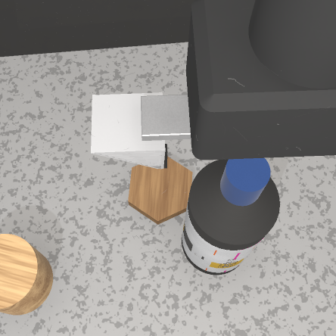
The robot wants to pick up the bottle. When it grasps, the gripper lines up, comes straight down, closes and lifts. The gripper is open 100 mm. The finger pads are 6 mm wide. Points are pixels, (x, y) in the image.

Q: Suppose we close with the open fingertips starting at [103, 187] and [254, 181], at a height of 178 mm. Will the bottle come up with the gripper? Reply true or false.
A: false
